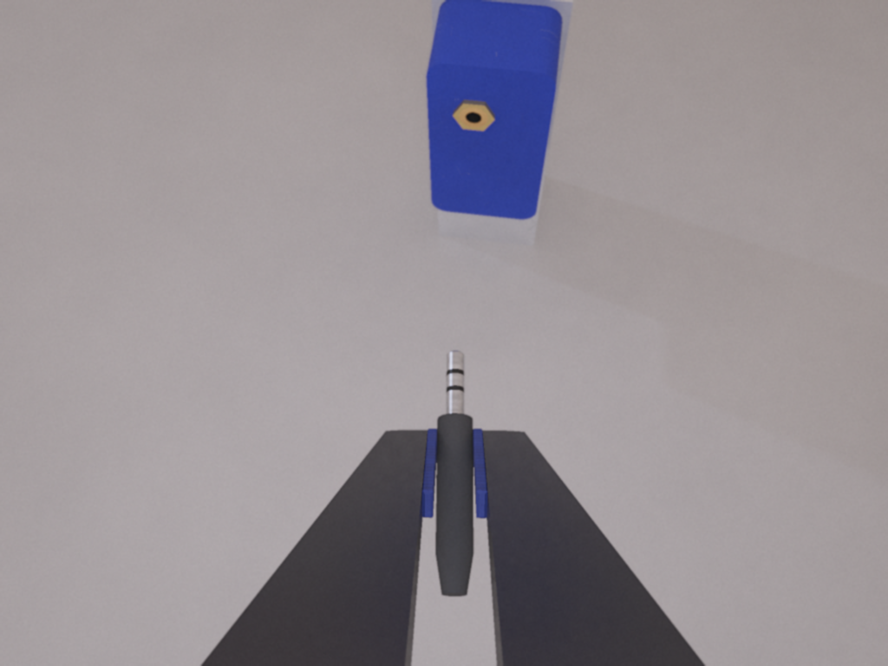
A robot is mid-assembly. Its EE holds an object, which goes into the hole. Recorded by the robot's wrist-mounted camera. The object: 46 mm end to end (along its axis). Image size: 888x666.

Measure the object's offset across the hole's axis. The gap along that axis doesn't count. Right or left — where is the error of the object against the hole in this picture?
Right

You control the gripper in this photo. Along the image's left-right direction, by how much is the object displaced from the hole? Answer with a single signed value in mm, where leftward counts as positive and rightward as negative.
-3.6 mm

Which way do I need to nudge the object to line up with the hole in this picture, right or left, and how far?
Left, 3.6 mm

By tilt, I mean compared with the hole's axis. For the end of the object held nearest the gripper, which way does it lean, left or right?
right

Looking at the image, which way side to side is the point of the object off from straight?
Left

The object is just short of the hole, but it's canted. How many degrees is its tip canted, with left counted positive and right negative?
+7°
